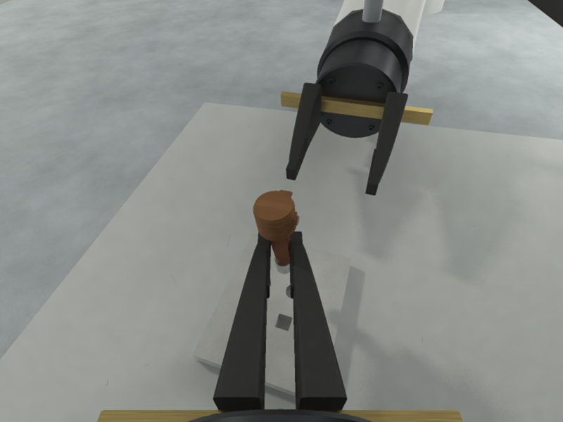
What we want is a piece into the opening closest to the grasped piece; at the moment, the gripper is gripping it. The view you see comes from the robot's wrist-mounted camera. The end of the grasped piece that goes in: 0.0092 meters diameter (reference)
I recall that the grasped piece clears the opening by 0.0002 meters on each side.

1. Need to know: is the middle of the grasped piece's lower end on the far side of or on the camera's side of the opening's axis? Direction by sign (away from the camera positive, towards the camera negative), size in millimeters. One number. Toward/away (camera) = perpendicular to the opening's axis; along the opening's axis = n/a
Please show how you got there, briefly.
Tip at (284, 266), opening at (293, 291)
Gap along the axis ≈ 24.4 mm
Pushed straight in, it lands at (285, 288)
Its miss has a component of 3.1 px away from the camera
Scale that way ≈ 1.54 px/mm
Offset = 3.1 / 1.54 = 2.0 mm
So: 2.0
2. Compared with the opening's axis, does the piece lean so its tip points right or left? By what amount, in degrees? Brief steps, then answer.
Tip at (284, 266)
50 mm back along its center line: (273, 207)
If it were straight, that would be at (283, 204)
The difference has a component of 9.3 px left
At about 2.36 px/mm, that's 9.3 / 2.36 = 3.9 mm
Its back end leans asin(3.9 / 50) = 4° that way, so its tip points right
So: Right, 4°
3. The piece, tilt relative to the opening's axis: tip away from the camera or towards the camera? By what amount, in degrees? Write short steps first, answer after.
Tip at (284, 266)
50 mm back along its center line: (273, 207)
If it were straight, that would be at (283, 204)
The difference has a component of 2.7 px towards the camera
At about 1.74 px/mm, that's 2.7 / 1.74 = 1.6 mm
Its back end leans asin(1.6 / 50) = 2° that way, so its tip points away from the camera
So: Away, 2°
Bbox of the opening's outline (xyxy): [285, 284, 301, 298]
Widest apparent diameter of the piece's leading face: 16 px
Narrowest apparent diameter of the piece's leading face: 14 px
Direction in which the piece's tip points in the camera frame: [0.10, 0.65, 0.75]
